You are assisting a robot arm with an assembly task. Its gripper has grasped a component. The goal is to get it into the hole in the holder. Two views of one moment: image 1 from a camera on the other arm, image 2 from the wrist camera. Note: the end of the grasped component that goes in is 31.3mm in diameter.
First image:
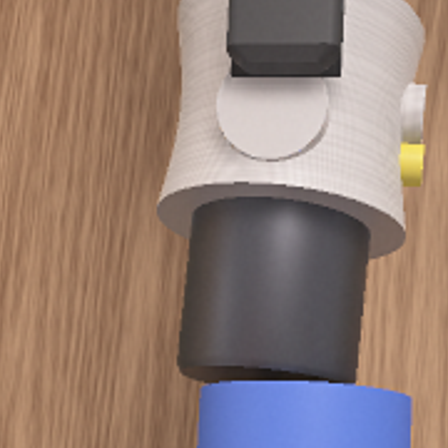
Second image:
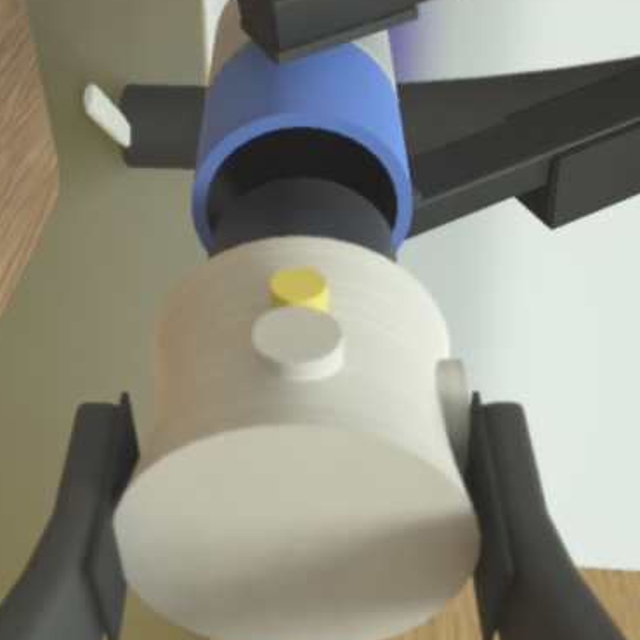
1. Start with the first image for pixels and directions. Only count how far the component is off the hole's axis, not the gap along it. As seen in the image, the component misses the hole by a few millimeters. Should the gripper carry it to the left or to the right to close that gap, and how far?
To the right, 7 mm

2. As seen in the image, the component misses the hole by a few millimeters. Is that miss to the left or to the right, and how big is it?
To the left, 7 mm

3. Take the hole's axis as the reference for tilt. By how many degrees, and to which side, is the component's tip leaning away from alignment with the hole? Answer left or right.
3 degrees, left

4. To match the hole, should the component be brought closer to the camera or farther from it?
Closer
